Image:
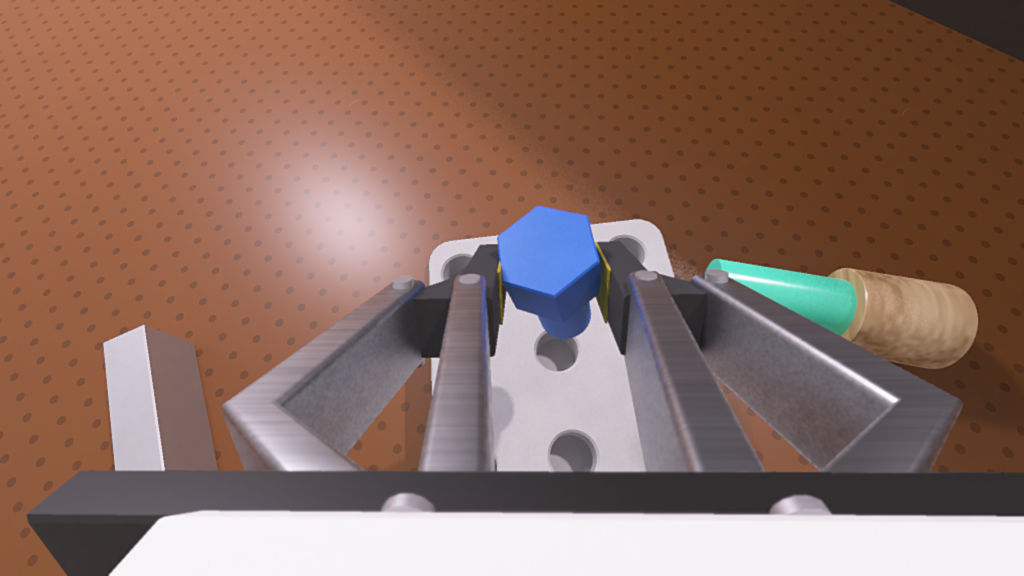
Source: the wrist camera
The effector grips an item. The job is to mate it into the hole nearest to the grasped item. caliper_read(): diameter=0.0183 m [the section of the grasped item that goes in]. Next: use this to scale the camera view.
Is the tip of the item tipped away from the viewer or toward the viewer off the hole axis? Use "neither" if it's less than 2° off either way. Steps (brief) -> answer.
Tip at (565, 314)
30 mm back along its center line: (553, 274)
If it were straight, that would be at (572, 278)
The difference has a component of 0.6 px away from the viewer
At about 3.11 px/mm, that's 0.6 / 3.11 = 0.2 mm
Its upper end leans asin(0.2 / 30) = 0° that way
Answer: neither
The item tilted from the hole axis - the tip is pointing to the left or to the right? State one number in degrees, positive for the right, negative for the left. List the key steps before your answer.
Tip at (565, 314)
30 mm back along its center line: (553, 274)
If it were straight, that would be at (572, 278)
The difference has a component of 19.0 px to the left
At about 3.48 px/mm, that's 19.0 / 3.48 = 5.5 mm
Its upper end leans asin(5.5 / 30) = 11° that way, so its tip points to the right
Answer: 11
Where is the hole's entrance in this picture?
(557, 349)
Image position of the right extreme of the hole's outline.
(578, 354)
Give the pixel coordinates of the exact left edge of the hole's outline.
(536, 345)
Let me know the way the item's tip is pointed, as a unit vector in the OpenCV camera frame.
[0.23, 0.44, 0.87]
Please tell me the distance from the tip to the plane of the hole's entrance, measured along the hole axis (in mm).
46.1
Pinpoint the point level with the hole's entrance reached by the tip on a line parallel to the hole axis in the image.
(558, 349)
